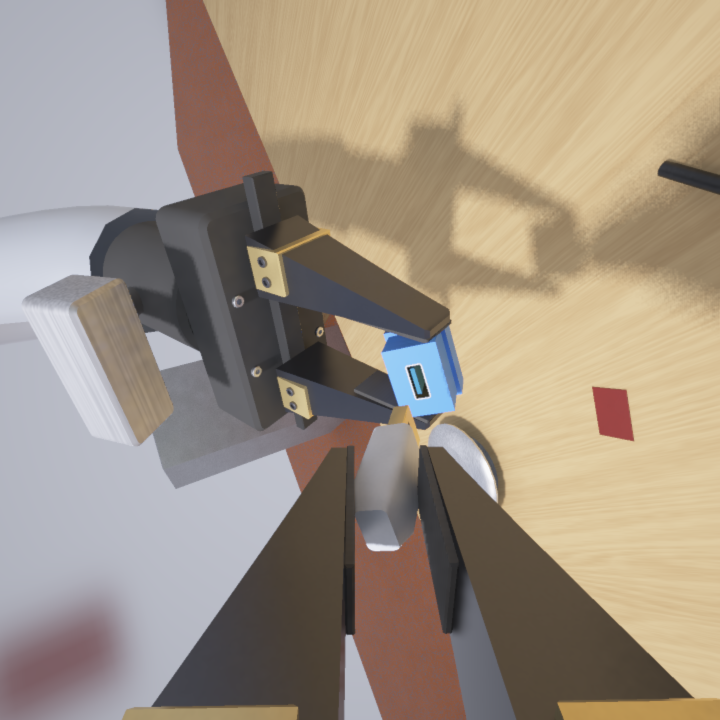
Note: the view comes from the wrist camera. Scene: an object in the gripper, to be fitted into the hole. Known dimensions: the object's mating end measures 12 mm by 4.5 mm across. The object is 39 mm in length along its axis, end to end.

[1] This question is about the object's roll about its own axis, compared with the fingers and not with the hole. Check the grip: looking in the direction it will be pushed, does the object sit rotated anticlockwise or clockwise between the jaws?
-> It sits rotated anticlockwise between the jaws.
